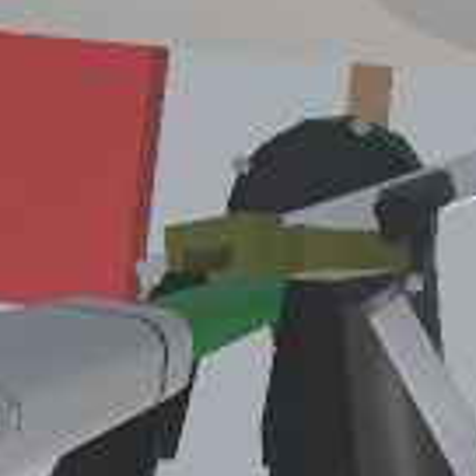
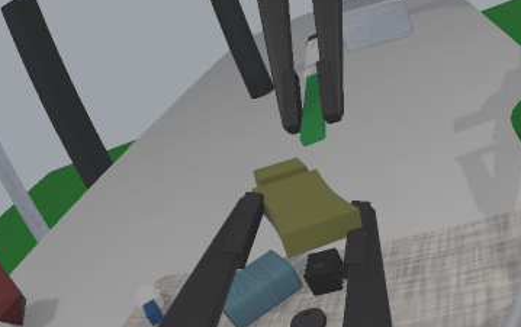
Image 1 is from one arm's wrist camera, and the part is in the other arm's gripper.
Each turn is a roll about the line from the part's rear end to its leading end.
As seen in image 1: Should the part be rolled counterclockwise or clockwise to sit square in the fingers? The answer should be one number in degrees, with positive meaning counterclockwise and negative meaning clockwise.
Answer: 13

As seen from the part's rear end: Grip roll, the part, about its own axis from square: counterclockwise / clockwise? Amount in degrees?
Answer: Counterclockwise, 13°

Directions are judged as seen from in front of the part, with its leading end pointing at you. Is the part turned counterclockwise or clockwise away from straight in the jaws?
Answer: Clockwise
